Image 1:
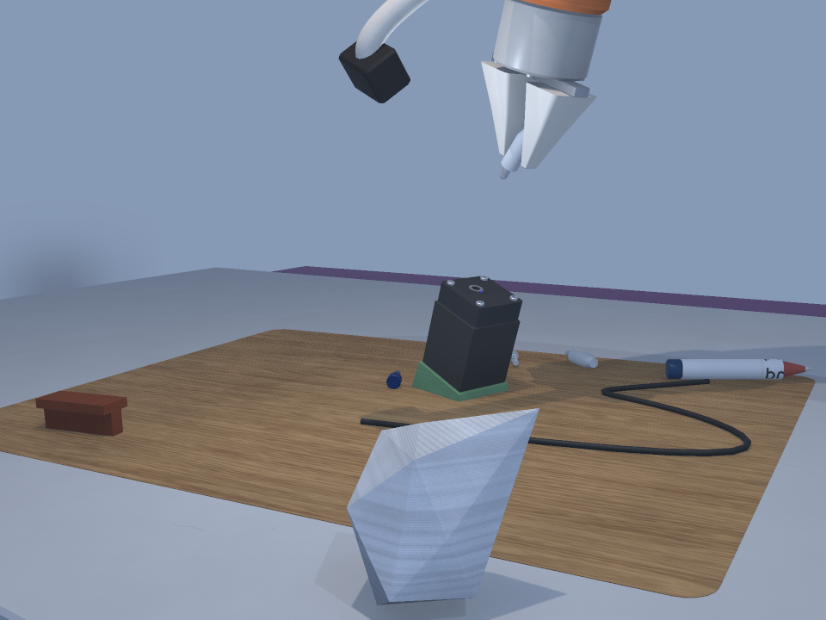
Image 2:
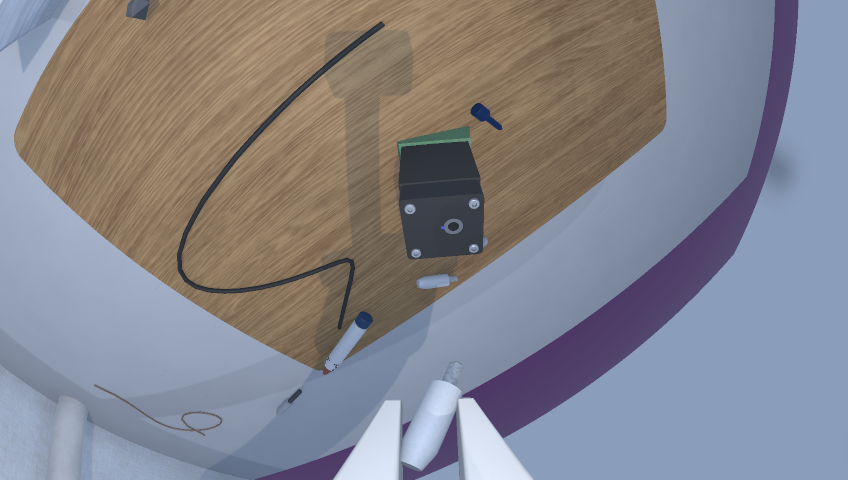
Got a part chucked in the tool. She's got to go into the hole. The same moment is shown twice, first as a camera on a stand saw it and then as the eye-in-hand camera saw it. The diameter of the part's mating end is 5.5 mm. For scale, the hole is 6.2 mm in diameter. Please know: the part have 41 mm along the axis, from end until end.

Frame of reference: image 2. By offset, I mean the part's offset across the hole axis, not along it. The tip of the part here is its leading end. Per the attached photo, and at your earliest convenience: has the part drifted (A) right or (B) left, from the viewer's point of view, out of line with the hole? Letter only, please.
B

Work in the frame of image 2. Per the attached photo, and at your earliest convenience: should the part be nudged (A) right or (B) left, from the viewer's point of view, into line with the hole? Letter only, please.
A

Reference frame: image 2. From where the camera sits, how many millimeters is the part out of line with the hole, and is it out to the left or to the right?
5.5 mm, to the left

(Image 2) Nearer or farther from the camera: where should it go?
farther

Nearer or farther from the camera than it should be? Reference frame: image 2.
nearer

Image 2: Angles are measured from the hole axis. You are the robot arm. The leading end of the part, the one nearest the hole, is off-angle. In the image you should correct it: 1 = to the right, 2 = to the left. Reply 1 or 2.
2

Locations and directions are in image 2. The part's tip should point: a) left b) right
a

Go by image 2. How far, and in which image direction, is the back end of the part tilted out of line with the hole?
24° to the left
